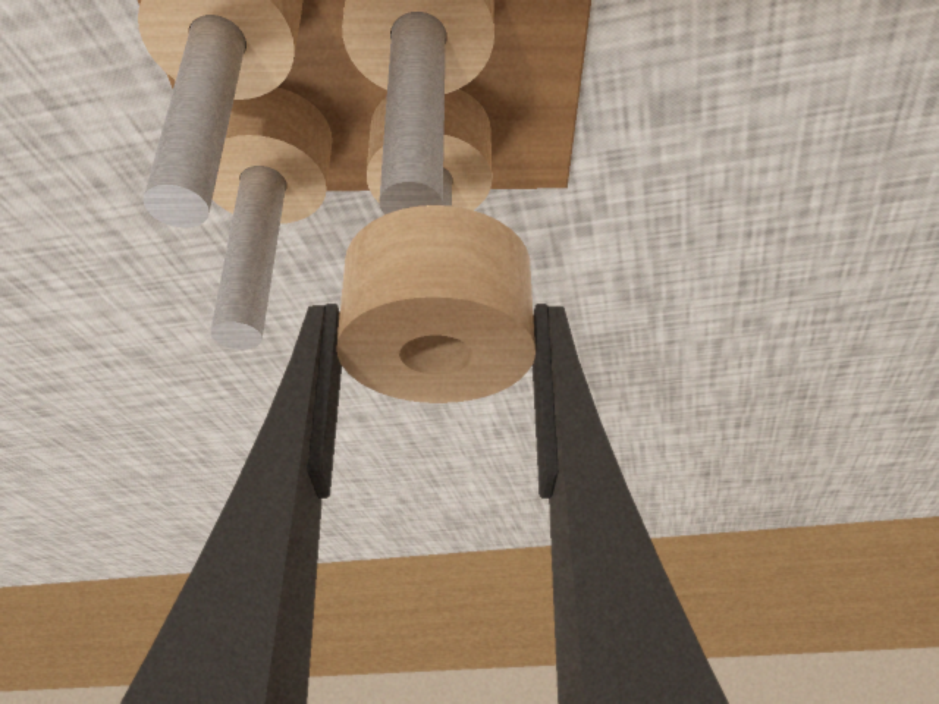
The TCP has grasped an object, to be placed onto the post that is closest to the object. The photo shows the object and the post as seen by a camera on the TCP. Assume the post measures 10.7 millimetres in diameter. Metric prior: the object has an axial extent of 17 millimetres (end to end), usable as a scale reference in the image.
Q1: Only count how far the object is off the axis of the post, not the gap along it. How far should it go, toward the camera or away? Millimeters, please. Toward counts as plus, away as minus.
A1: +1.0 mm

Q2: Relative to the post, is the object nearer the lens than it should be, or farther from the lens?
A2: Farther

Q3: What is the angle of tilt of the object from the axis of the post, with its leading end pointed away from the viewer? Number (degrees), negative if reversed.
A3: 0

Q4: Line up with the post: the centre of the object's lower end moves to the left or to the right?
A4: Left

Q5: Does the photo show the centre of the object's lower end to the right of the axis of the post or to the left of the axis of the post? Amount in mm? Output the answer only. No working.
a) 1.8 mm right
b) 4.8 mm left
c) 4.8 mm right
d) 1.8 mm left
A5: c
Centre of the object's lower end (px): (438, 267)
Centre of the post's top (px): (411, 204)
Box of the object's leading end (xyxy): [345, 204, 530, 319]
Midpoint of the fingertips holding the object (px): (437, 319)
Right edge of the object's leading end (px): (529, 271)
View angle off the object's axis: 52 deg
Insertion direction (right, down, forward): [0.00, -0.85, 0.52]
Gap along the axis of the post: 12.6 mm
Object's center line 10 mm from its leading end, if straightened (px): (437, 318)
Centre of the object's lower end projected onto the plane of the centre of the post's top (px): (439, 209)
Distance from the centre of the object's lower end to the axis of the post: 4.9 mm
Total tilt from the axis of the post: 0 deg
